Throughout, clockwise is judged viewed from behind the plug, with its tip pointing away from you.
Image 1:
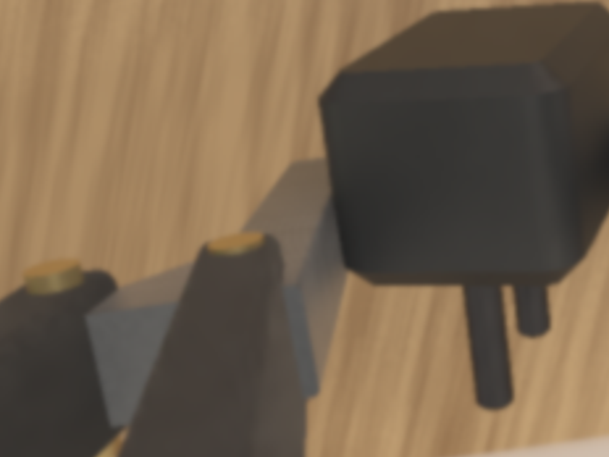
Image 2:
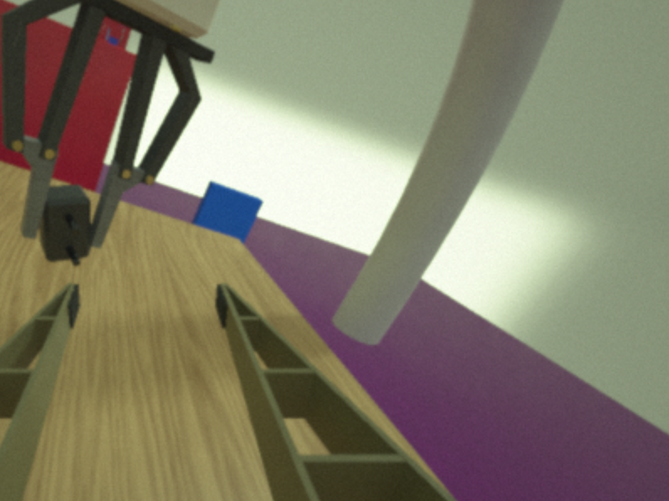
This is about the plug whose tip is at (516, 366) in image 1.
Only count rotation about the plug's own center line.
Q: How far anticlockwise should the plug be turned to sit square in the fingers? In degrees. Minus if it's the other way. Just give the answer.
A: +17
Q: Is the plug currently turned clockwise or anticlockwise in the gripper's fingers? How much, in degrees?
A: Clockwise, 17 deg
